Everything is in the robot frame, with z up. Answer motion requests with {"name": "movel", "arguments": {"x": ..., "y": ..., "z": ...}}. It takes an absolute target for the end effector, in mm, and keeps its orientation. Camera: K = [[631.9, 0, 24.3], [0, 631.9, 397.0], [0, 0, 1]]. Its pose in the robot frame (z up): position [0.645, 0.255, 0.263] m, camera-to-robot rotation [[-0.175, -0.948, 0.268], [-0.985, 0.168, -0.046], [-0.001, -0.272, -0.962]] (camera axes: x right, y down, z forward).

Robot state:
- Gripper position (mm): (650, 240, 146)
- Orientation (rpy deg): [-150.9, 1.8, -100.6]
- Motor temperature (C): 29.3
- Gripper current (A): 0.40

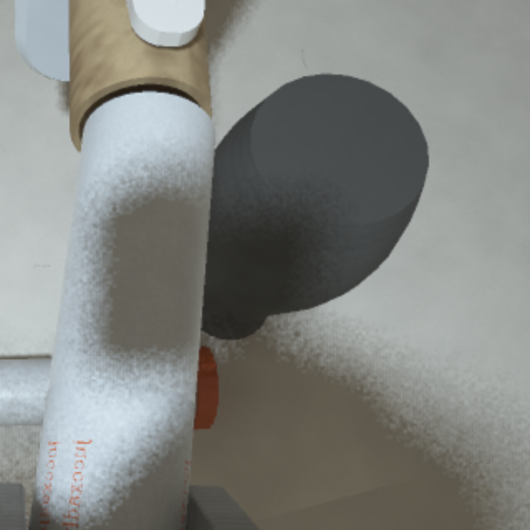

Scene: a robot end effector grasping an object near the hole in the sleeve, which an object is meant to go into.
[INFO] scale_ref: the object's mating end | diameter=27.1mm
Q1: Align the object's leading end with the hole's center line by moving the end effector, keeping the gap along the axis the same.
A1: {"name": "movel", "arguments": {"x": 650, "y": 240, "z": 137}}
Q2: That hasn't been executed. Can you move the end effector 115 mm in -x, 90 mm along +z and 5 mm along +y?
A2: {"name": "movel", "arguments": {"x": 535, "y": 245, "z": 236}}
